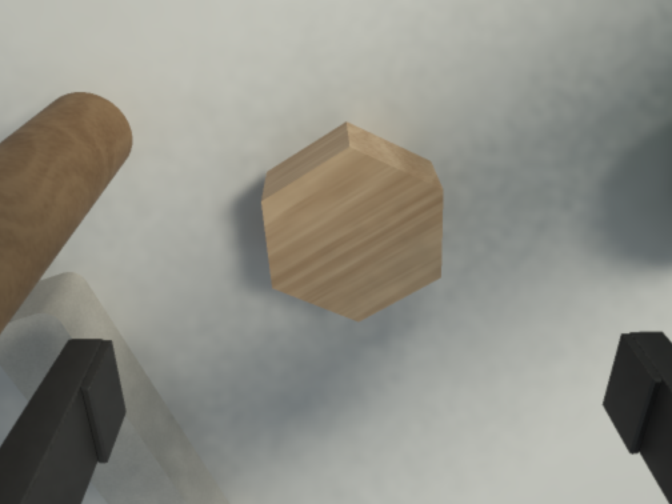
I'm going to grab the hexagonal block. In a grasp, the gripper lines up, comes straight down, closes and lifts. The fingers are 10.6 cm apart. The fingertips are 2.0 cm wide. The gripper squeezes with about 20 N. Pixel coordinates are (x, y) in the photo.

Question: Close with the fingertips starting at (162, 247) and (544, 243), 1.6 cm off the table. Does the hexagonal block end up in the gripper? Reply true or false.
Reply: true
